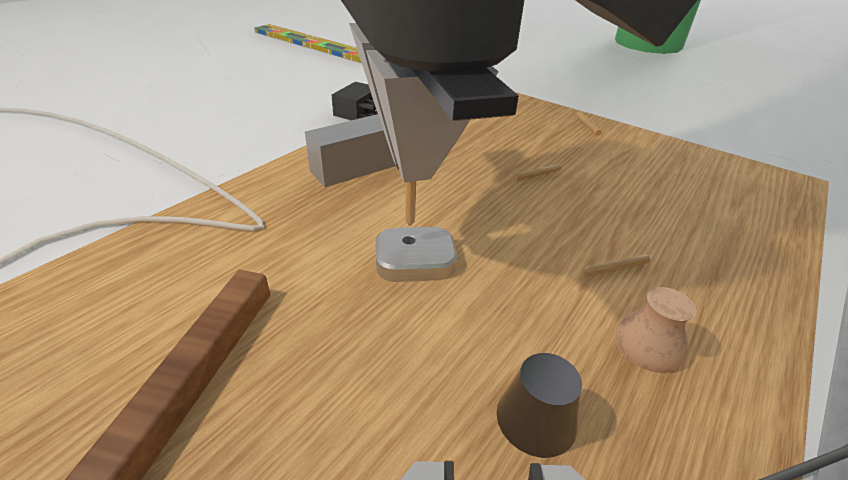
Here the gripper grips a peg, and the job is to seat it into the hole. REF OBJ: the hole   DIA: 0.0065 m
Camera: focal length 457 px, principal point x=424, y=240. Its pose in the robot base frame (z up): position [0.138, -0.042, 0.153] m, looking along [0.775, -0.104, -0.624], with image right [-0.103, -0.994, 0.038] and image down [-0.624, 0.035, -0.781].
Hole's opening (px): x=409, y=240
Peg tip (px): x=410, y=225
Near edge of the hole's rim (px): x=408, y=244
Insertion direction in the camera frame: [-0.04, 0.78, 0.62]
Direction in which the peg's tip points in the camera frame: [-0.04, 0.78, 0.62]
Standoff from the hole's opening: 9 mm
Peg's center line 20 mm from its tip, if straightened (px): x=410, y=189
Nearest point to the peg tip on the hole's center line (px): x=409, y=225
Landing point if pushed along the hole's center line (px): x=409, y=240
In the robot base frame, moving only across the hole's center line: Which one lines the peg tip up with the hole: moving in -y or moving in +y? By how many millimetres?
0 mm
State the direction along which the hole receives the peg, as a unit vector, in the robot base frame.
[0.00, 0.00, -1.00]
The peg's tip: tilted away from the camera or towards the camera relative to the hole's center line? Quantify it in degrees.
0°
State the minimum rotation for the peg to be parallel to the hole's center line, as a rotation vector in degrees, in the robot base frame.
[0, 0, 0]
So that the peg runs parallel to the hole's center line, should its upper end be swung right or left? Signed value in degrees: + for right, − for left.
0
